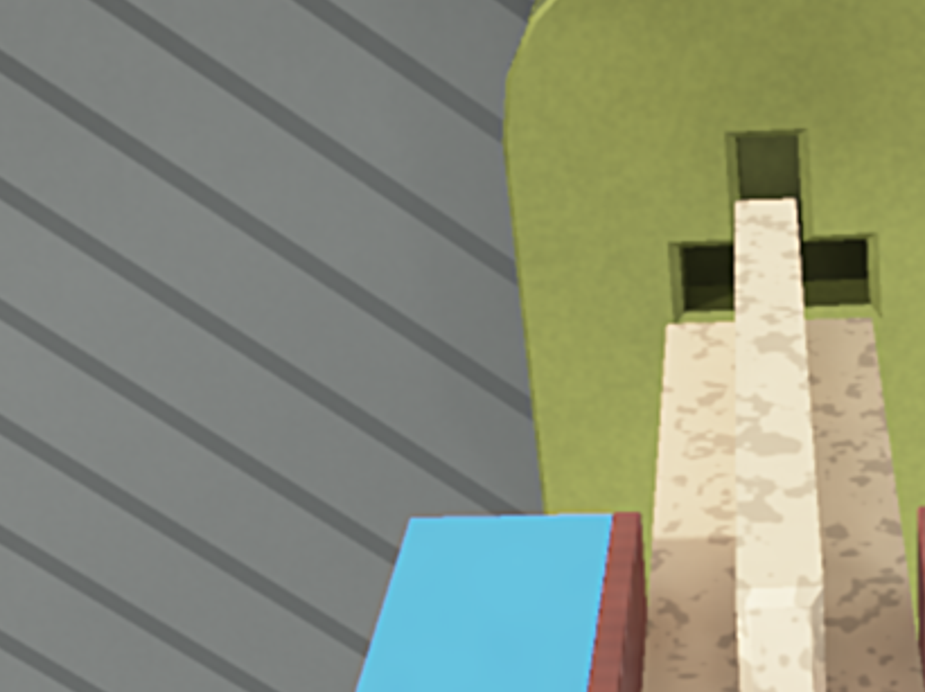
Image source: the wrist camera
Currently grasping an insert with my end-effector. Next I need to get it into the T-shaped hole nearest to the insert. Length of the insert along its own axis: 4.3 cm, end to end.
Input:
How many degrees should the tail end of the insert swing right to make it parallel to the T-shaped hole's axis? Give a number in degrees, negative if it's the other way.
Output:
-1
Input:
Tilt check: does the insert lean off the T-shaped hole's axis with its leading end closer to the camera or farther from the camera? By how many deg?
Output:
farther, 1 degree
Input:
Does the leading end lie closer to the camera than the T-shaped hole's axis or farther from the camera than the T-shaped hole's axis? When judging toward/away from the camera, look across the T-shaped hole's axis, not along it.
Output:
closer
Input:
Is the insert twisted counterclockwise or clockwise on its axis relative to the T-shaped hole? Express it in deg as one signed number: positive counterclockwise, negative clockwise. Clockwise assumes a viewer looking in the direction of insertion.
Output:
-1
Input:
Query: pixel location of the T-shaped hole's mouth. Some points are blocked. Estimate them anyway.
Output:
(772, 228)
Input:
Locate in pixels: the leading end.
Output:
(768, 290)
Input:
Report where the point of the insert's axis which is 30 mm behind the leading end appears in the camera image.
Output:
(778, 552)
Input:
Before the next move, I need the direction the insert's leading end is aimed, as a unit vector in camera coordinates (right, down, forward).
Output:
[-0.01, -0.35, 0.94]
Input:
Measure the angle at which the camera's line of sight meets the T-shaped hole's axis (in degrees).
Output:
25 degrees
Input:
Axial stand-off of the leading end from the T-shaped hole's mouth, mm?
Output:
16.7 mm
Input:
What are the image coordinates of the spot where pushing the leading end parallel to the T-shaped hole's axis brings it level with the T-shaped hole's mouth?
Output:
(770, 186)
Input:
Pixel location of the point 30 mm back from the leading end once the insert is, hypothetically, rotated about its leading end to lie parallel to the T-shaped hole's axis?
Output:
(763, 558)
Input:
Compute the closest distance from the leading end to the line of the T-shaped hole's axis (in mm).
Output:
3.3 mm
